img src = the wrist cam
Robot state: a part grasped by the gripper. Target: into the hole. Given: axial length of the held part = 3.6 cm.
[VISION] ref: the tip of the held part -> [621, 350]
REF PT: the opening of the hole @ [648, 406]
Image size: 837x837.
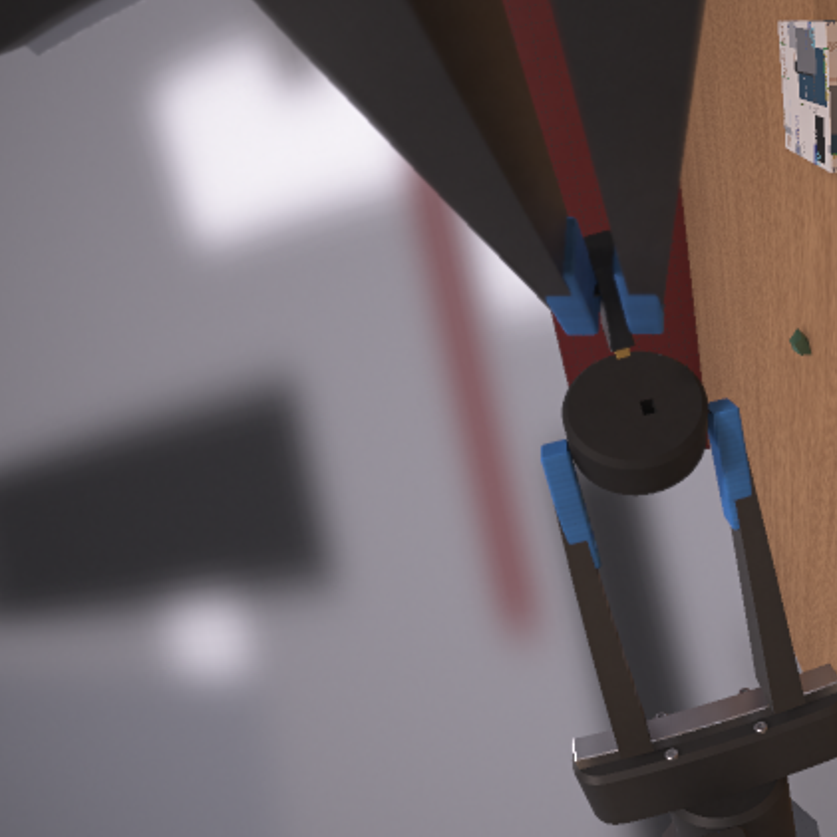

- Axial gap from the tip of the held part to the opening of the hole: 20.5 mm
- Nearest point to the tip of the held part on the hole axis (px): [644, 357]
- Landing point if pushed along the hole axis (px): [627, 399]
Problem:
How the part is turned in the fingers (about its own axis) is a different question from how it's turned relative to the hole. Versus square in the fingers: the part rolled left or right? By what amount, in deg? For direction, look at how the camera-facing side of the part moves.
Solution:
Unclear from this view: somewhere between 1° left and 35° right. A closer look or another angle would help.
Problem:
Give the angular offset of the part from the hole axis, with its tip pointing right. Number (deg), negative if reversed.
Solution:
3
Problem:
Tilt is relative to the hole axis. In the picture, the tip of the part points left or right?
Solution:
right
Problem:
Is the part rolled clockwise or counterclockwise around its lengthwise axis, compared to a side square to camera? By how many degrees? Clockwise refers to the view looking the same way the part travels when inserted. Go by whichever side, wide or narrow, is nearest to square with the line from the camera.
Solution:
Unclear from this view: probably between 7° clockwise and 29° counterclockwise. A closer look or another angle would help.
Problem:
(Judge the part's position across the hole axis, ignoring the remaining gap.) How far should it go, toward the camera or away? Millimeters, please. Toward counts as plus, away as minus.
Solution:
+3.1 mm
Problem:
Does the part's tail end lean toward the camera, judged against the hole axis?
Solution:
Yes
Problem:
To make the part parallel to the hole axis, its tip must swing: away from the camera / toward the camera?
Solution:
Toward
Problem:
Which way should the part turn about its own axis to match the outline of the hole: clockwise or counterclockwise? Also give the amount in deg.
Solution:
Unclear from this view: probably between 29° clockwise and 6° counterclockwise. A closer look or another angle would help.
